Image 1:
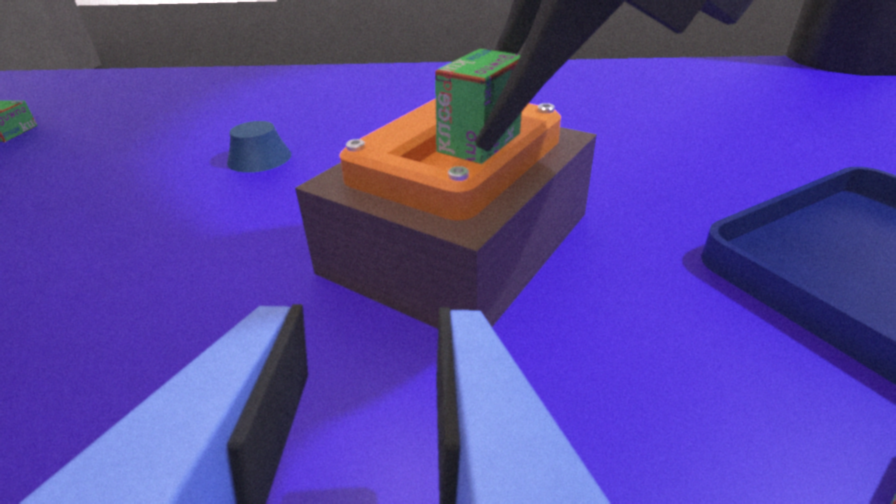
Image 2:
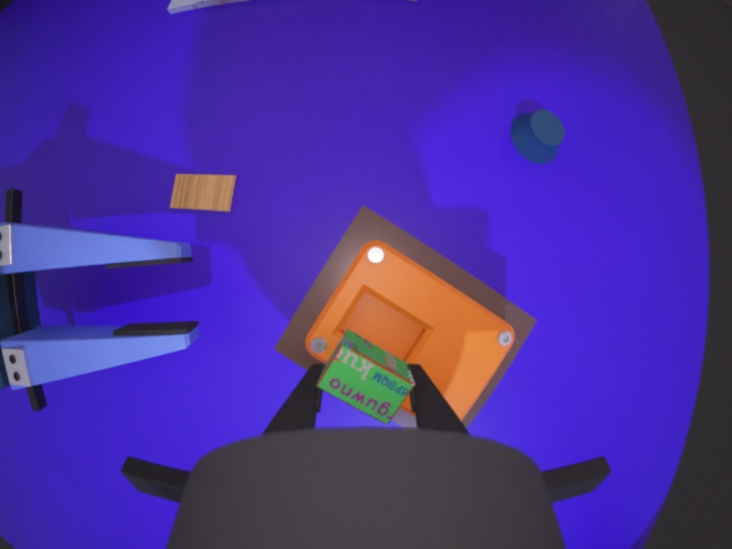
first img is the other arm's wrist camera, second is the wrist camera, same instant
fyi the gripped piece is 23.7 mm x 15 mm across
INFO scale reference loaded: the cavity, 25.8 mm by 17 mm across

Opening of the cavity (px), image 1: (443, 142)
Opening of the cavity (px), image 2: (383, 332)
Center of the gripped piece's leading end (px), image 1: (479, 143)
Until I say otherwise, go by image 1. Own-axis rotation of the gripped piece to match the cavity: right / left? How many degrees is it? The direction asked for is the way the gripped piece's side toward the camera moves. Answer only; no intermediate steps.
1° left
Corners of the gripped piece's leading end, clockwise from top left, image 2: (348, 330), (404, 362), (383, 395), (327, 363)
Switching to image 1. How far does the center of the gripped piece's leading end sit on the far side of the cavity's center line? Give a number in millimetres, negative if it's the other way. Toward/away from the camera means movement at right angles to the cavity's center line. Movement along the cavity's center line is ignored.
-6.0
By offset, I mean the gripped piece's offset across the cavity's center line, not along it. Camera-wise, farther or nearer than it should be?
Nearer
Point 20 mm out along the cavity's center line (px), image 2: (386, 343)
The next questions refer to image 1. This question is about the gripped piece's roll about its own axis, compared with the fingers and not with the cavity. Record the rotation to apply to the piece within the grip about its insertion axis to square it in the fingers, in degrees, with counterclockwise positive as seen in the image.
+31°
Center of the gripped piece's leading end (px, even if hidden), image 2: (366, 363)
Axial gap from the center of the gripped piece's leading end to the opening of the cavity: 1.9 mm
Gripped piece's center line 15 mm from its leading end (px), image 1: (481, 93)
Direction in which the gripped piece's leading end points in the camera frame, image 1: [0.01, 0.81, 0.59]
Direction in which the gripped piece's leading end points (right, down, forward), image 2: [0.01, -0.02, 1.00]
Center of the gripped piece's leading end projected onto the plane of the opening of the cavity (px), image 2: (366, 362)
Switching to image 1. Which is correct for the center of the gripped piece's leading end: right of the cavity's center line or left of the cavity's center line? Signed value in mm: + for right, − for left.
10.8
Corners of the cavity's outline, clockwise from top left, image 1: (395, 152), (443, 123), (488, 133), (443, 164)
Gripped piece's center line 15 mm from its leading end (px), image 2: (365, 377)
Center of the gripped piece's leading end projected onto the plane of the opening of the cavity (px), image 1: (479, 150)
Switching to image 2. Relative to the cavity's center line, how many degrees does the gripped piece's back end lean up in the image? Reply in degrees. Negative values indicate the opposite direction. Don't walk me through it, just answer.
-1
